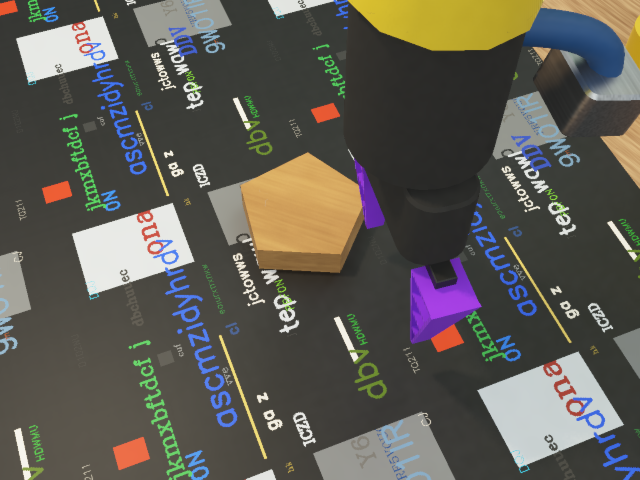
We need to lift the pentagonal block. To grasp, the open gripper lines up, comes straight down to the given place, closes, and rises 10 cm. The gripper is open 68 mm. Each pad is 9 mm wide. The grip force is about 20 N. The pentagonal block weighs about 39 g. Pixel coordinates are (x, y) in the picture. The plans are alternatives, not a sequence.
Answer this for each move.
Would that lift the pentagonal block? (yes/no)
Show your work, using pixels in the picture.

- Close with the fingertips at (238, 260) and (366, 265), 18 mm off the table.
Way in: clear.
Between the pads: nothing. They close 1 mm to the side of it.
Answer: no

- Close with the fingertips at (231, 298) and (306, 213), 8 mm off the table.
Way in: a finger hits the pentagonal block at (299, 198).
Answer: no

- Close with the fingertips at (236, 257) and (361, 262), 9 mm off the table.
Way in: clear.
The fingers overlap it by 10 mm from their tips.
Width at the pads: 48 mm
Once gripped, the pads press on it about 20° from head-on.
Weight: about 39 g
Center of mass: (303, 215), 30 mm horizontally from the middle of where it's gripped
The pads can hold that.
Answer: yes

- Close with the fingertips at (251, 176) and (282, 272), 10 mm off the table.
Way in: clear.
The fingers overlap it by 9 mm from their tips.
Width at the pads: 54 mm
Once gripped, the pads press on it about 20° from head-on.
Weight: about 39 g
Center of mass: (303, 215), 21 mm horizontally from the middle of where it's gripped
The pads can hold that.
Answer: yes

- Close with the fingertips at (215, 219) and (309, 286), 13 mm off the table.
Way in: clear.
The fingers overlap it by 6 mm from their tips.
They meet a corner or a slope.
That's too steep for friction to hold.
Answer: no

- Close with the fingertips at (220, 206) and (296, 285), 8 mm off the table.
Way in: clear.
The fingers overlap it by 11 mm from their tips.
They only catch its edge, so the first finger pushes it aside.
Answer: no

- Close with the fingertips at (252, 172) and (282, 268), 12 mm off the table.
Way in: clear.
The fingers overlap it by 7 mm from their tips.
Width at the pads: 54 mm
Once gripped, the pads press on it about 20° from head-on.
Weight: about 39 g
Center of mass: (303, 215), 20 mm horizontally from the middle of where it's gripped
The pads can hold that.
Answer: yes

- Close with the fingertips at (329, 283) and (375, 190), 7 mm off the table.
Way in: clear.
The fingers overlap it by 12 mm from their tips.
Width at the pads: 47 mm
Once gripped, the pads press on it about 20° from head-on.
Weight: about 39 g
Center of mass: (303, 215), 30 mm horizontally from the middle of where it's gripped
The pads can hold that.
Answer: yes
